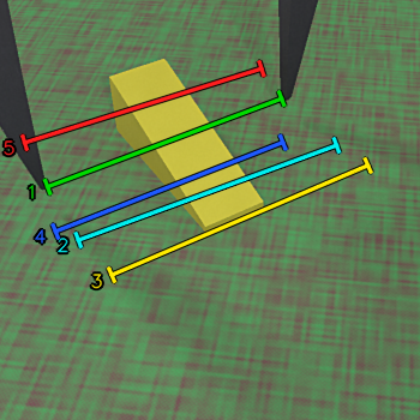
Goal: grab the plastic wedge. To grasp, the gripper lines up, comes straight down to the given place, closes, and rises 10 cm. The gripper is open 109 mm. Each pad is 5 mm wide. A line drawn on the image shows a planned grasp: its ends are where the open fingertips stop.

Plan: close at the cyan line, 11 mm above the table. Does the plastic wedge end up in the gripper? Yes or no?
No
